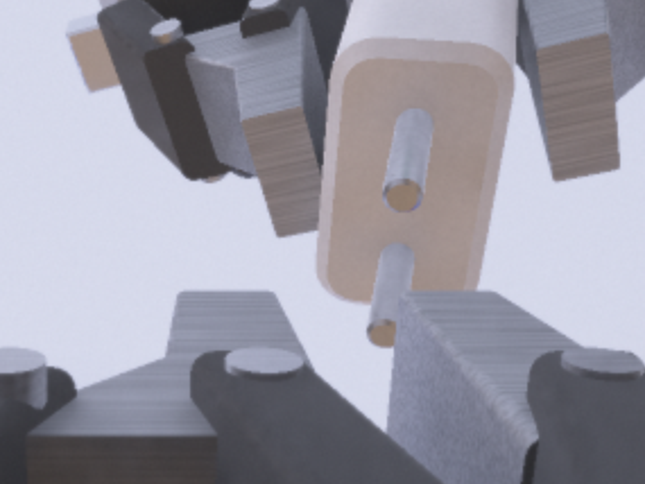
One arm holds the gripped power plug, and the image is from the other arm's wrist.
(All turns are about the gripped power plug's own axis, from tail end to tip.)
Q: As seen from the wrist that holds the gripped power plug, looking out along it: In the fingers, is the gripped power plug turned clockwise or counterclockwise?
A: counterclockwise
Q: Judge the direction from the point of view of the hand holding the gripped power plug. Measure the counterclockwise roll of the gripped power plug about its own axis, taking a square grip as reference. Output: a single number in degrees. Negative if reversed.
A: 17
